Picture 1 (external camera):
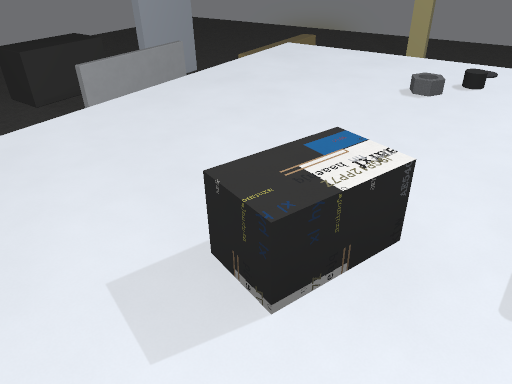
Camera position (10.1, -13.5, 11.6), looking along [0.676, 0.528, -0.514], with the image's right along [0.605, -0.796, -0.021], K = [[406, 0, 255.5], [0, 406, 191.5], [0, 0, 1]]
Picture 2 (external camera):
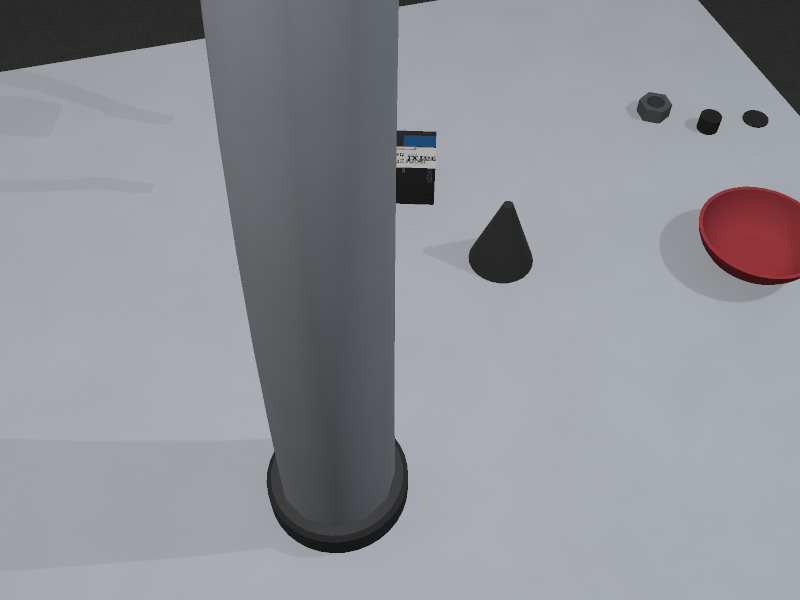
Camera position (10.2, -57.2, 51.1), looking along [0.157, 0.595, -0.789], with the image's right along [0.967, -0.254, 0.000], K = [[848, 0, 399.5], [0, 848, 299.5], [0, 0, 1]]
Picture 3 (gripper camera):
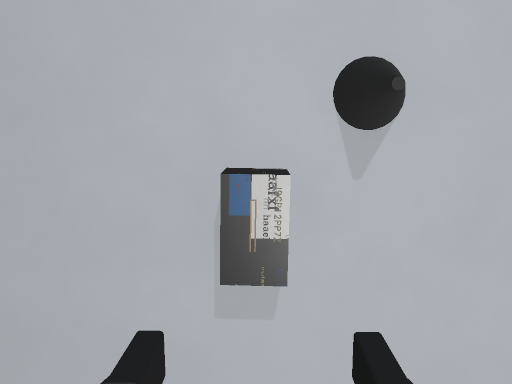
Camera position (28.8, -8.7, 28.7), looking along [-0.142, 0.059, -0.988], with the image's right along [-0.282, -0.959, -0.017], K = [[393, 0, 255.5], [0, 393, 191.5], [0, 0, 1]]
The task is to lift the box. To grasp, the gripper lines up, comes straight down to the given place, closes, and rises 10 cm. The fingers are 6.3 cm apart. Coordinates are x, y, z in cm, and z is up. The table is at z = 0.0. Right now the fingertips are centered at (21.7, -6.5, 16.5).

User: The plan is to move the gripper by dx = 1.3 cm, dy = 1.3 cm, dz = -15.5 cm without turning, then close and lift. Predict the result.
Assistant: A finger hits the box on the way in.

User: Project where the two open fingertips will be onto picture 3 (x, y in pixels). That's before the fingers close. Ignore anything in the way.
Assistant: (194, 223) and (281, 223)

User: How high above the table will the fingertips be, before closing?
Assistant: 1.0 cm

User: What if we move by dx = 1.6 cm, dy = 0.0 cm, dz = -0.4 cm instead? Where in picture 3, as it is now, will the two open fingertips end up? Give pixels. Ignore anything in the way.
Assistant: (153, 307) and (338, 308)

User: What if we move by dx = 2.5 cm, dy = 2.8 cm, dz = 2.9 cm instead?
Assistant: (3, 358) and (246, 360)

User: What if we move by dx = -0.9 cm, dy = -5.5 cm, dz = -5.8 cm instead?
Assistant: (309, 275) and (442, 275)

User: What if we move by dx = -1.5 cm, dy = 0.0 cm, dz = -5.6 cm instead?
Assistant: (203, 316) and (333, 317)
